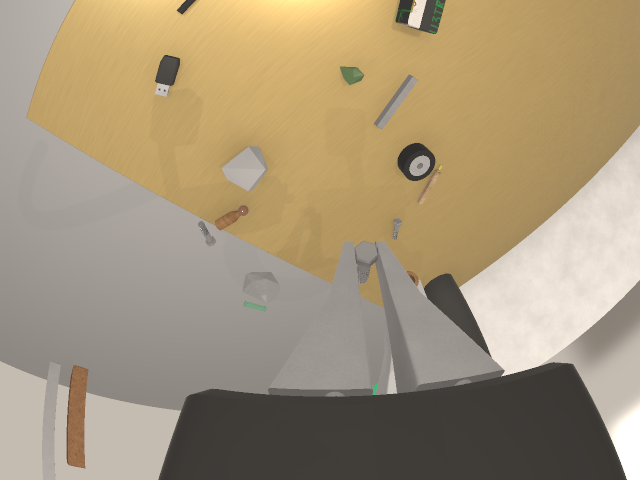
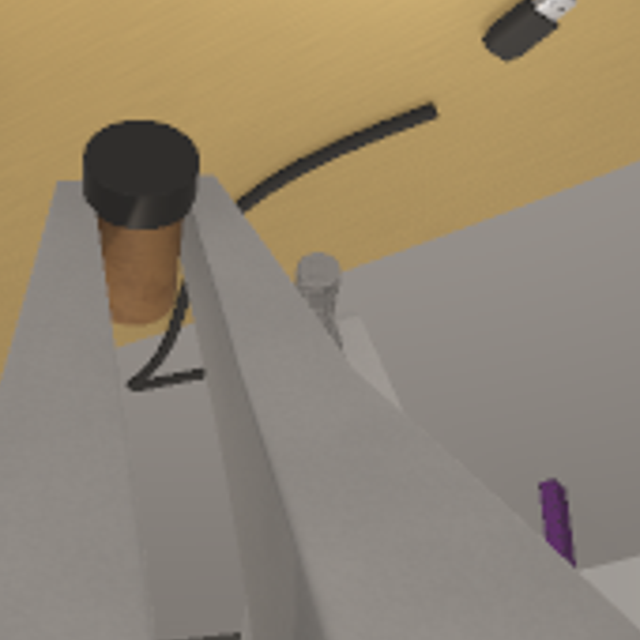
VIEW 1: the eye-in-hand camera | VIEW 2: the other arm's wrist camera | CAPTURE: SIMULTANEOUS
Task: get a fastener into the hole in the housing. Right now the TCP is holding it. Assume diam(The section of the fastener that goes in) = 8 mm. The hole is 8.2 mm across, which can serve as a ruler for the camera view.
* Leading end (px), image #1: x=362, y=278
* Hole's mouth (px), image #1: x=409, y=280
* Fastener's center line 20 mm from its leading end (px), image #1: x=364, y=265
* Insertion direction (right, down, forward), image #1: [-0.02, 0.49, 0.87]
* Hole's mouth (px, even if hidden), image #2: x=132, y=295
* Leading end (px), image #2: x=319, y=268
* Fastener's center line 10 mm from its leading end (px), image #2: x=314, y=305
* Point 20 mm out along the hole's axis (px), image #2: x=127, y=370
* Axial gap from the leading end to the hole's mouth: 3 mm
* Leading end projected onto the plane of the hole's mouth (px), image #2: x=321, y=258
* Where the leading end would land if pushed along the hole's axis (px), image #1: x=361, y=279
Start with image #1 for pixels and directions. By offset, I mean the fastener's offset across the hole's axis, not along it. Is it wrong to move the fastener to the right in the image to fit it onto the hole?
No
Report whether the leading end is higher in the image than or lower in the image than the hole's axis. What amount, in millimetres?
1 mm higher
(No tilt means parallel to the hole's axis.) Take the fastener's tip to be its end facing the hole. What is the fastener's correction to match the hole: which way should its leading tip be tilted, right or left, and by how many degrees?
Left, 5 degrees
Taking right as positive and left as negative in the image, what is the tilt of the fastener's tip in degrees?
5°
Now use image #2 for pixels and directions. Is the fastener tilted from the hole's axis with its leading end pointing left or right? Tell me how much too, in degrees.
4 degrees left
